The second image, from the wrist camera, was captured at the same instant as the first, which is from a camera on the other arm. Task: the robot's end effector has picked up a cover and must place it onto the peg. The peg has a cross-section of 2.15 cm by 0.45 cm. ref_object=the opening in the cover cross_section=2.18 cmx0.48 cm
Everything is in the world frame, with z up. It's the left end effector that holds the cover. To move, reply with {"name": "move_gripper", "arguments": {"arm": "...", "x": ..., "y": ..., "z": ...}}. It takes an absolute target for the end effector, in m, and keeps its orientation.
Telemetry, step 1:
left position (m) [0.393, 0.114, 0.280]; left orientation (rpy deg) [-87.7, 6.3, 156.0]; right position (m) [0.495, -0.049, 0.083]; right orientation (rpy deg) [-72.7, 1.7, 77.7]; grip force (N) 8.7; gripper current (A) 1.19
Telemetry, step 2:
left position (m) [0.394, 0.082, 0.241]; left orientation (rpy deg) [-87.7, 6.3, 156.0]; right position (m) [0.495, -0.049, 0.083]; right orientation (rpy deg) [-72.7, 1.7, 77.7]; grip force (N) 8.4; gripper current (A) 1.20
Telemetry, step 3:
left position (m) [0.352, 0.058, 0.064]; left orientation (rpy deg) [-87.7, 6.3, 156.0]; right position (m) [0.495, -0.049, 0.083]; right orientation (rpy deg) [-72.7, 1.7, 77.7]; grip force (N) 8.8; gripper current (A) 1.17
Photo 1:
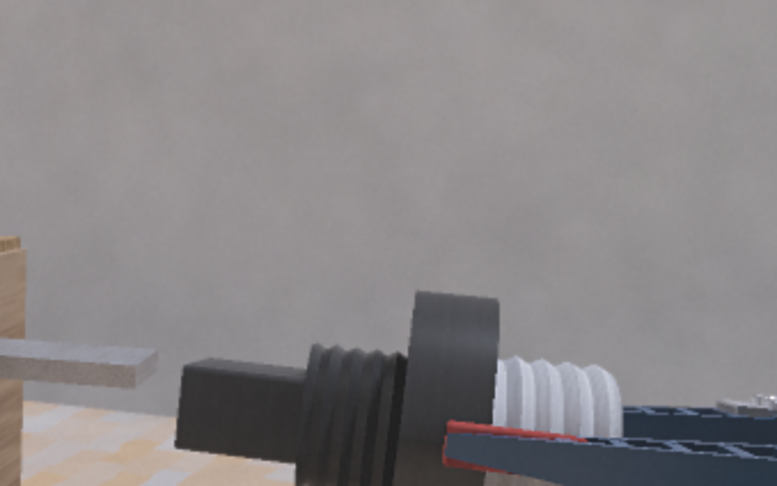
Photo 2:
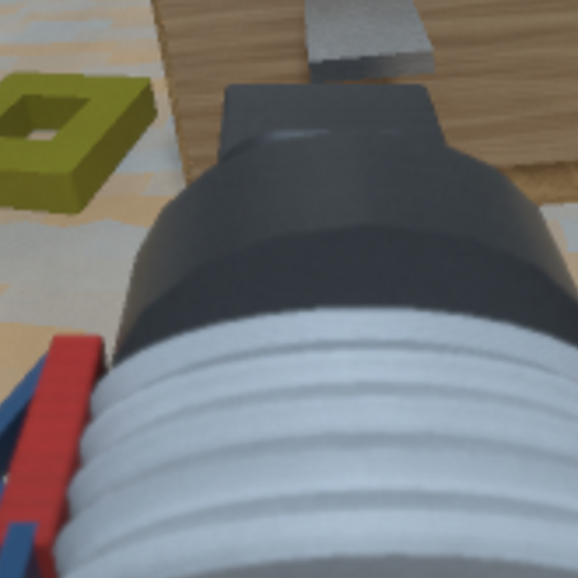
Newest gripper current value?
1.17 A
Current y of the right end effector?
-0.049 m
